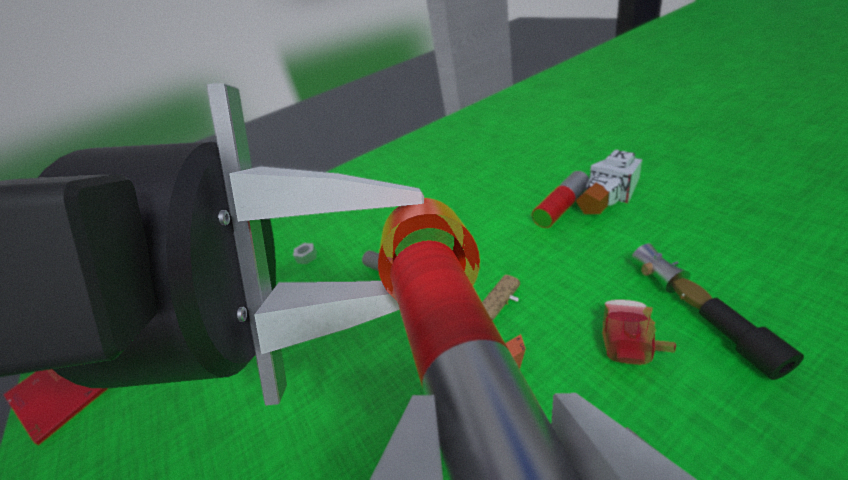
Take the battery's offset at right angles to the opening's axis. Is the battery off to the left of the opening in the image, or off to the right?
It's off to the left.
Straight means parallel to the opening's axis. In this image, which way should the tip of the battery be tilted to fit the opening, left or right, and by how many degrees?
Right, 6.7 degrees
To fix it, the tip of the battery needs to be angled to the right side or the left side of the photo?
It needs to be angled to the right side.
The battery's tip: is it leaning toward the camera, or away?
toward
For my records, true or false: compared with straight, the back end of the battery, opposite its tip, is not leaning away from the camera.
False
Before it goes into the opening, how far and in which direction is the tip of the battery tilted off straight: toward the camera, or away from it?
18.6° toward the camera
